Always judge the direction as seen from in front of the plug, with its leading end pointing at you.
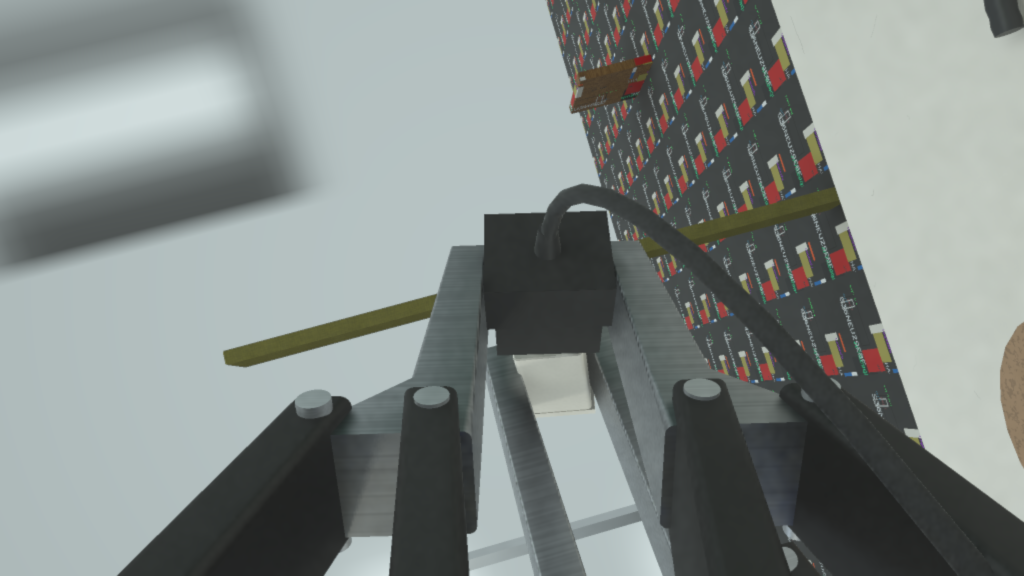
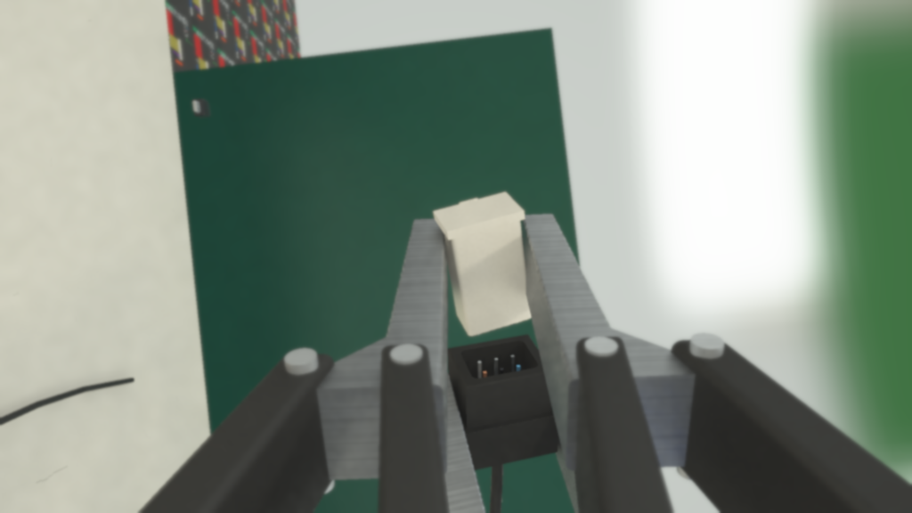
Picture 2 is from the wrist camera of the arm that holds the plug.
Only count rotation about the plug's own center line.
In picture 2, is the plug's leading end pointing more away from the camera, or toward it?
Away
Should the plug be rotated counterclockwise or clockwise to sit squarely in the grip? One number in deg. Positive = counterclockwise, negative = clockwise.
+15.7
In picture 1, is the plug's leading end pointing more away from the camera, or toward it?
Toward
